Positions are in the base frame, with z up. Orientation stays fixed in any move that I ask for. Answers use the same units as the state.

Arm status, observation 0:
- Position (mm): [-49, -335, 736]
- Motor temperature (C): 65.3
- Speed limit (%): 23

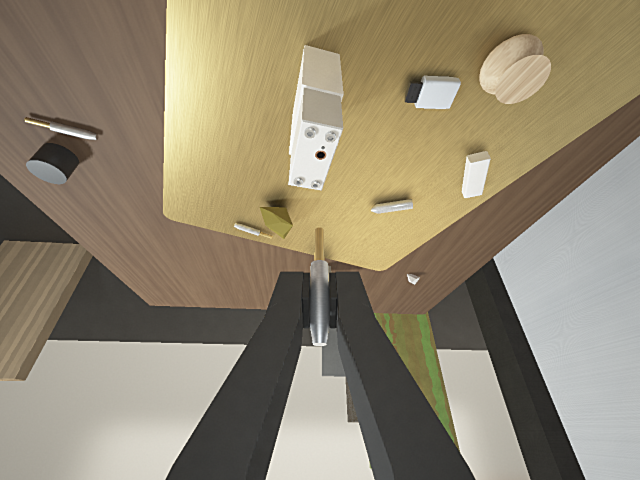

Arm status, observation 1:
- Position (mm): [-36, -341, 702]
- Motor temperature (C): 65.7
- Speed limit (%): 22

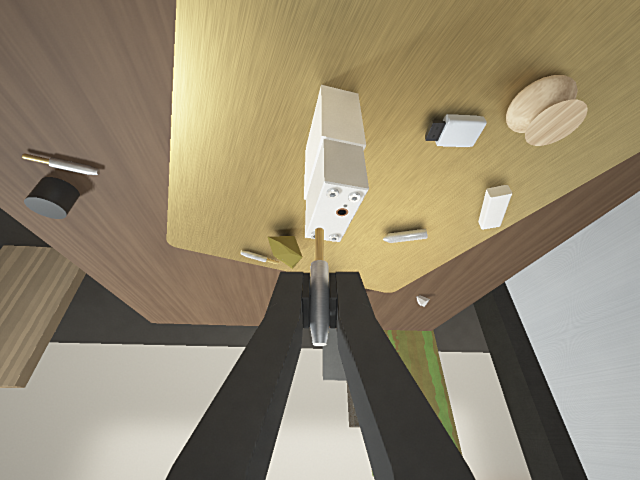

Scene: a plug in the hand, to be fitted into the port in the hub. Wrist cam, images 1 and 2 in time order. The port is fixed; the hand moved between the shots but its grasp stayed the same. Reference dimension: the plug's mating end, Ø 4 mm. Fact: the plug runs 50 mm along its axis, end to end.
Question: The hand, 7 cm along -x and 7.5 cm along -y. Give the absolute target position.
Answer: [-106, -416, 702]
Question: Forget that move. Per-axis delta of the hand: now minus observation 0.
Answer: [13, -6, -34]
